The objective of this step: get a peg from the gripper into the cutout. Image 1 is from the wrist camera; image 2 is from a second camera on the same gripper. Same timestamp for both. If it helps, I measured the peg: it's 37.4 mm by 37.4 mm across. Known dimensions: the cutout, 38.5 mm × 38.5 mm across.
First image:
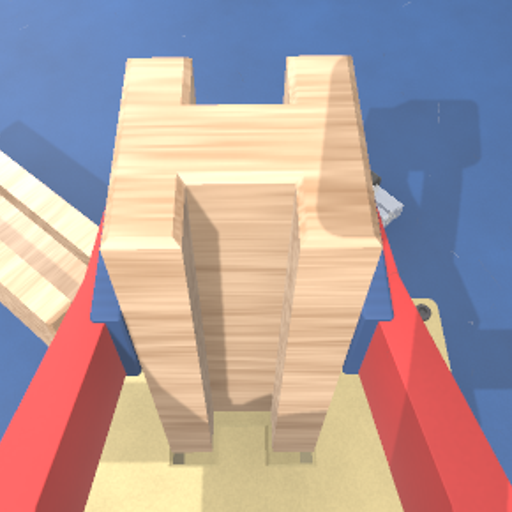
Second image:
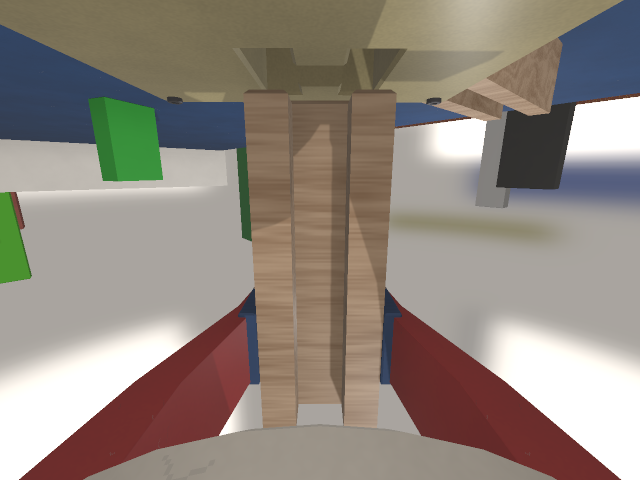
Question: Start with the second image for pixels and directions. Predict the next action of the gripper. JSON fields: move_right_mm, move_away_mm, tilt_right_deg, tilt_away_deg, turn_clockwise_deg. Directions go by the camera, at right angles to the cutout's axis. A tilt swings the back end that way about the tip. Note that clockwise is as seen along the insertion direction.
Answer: {"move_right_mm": 0.0, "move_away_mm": 0.1, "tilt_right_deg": 0, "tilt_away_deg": 0, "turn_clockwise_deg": 0}
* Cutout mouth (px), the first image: [242, 394]
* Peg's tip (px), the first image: [242, 384]
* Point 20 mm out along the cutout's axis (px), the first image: [242, 368]
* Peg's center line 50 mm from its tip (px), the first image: [241, 303]
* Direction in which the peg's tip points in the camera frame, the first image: [0.02, 0.57, 0.82]
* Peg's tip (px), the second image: [319, 106]
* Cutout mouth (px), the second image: [319, 77]
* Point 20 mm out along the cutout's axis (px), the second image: [319, 146]
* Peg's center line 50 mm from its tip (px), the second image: [319, 261]
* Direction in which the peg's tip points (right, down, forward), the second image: [0.00, -0.97, -0.23]
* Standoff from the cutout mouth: 8 mm
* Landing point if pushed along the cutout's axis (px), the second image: [320, 77]
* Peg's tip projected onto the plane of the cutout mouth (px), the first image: [242, 394]
